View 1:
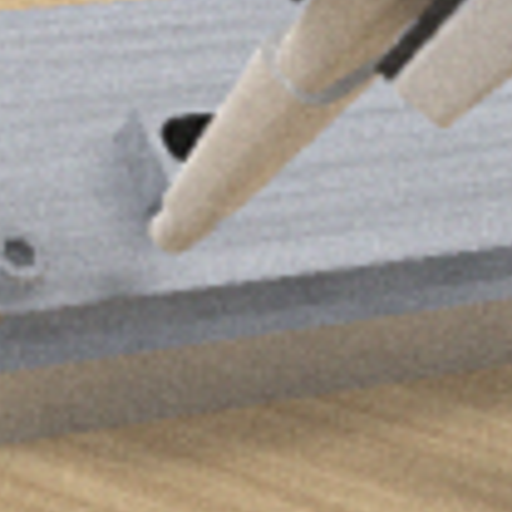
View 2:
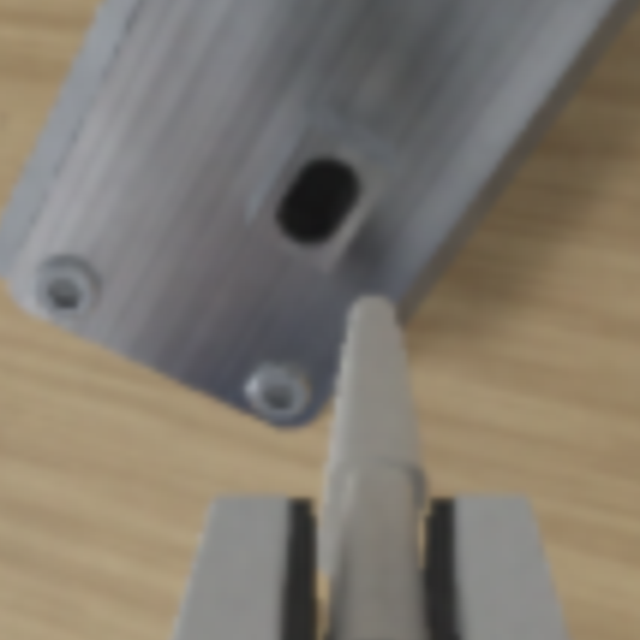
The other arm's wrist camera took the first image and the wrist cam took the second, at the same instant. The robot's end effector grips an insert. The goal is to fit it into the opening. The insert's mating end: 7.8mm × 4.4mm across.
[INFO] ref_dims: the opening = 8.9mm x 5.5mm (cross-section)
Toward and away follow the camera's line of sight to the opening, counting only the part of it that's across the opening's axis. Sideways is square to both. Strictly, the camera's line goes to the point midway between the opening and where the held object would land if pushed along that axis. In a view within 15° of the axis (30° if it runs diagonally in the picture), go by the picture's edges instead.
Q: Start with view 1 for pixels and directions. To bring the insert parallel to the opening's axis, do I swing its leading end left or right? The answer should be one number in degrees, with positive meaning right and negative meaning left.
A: 0

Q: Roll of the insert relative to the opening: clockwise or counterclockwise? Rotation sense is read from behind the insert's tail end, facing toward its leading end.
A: Counterclockwise

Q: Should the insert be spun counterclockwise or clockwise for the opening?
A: Clockwise

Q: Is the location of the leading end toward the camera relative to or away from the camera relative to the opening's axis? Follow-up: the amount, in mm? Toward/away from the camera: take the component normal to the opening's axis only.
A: Toward, 13.3 mm

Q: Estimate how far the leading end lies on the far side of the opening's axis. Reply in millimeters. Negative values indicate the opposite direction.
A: -13.3
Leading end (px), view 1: [180, 229]
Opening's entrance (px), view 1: [203, 139]
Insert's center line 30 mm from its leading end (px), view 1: [329, 52]
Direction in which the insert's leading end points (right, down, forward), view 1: [-0.26, 0.51, 0.82]
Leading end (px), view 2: [370, 327]
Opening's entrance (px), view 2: [318, 202]
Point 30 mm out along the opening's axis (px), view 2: [308, 387]
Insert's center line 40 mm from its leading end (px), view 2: [370, 602]
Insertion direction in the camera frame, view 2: [0.00, -0.70, 0.71]
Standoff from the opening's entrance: 1.5 mm
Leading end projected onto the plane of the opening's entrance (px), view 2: [370, 319]
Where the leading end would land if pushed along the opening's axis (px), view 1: [173, 237]

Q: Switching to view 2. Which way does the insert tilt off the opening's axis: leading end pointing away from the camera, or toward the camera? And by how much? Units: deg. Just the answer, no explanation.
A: 0 deg
